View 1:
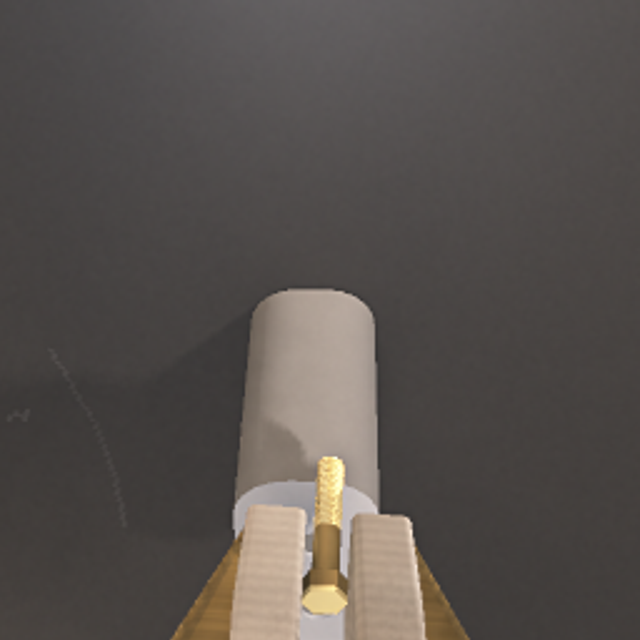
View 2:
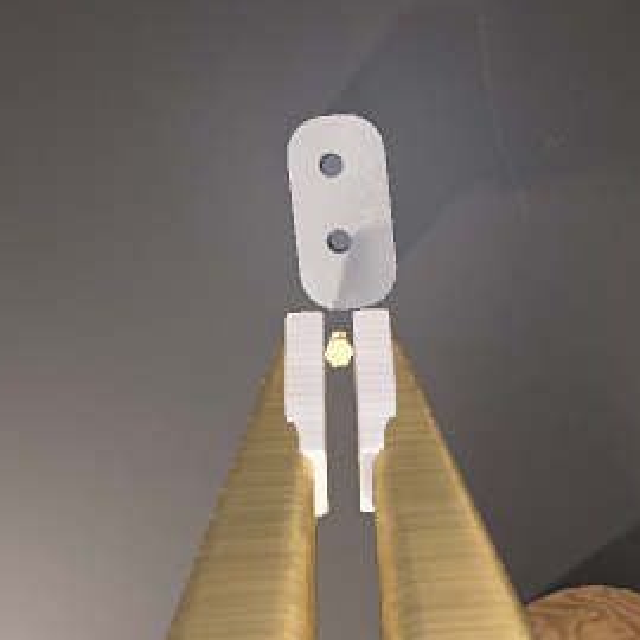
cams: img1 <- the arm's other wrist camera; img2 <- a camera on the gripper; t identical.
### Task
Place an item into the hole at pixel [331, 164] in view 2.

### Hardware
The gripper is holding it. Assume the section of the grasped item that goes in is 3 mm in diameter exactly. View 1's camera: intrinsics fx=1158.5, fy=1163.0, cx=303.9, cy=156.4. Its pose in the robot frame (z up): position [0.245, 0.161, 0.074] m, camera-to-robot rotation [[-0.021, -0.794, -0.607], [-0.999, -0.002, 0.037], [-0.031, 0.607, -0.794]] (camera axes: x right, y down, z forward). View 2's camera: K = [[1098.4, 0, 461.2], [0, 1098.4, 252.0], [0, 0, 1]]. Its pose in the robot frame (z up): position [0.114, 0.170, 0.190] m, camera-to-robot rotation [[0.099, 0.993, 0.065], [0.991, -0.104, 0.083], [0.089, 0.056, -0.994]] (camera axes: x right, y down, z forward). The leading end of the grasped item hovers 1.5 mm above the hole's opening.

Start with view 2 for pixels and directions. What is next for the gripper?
Move the item 1.1 mm left and 31.3 mm up in the image. Then slide it straight in.
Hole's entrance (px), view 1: (316, 608)
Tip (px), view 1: (330, 464)
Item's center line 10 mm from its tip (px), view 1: (326, 542)
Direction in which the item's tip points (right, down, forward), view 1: [0.06, -0.60, 0.79]
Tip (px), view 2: (338, 338)
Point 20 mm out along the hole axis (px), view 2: (327, 161)
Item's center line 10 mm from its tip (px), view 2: (338, 346)
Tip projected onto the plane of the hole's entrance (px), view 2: (338, 337)
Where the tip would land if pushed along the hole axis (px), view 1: (330, 453)

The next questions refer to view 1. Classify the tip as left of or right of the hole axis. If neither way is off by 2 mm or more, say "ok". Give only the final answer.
ok

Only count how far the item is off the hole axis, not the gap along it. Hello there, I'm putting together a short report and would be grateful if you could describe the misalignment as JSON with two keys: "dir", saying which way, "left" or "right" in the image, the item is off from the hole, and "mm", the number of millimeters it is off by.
{"dir": "right", "mm": 1.3}
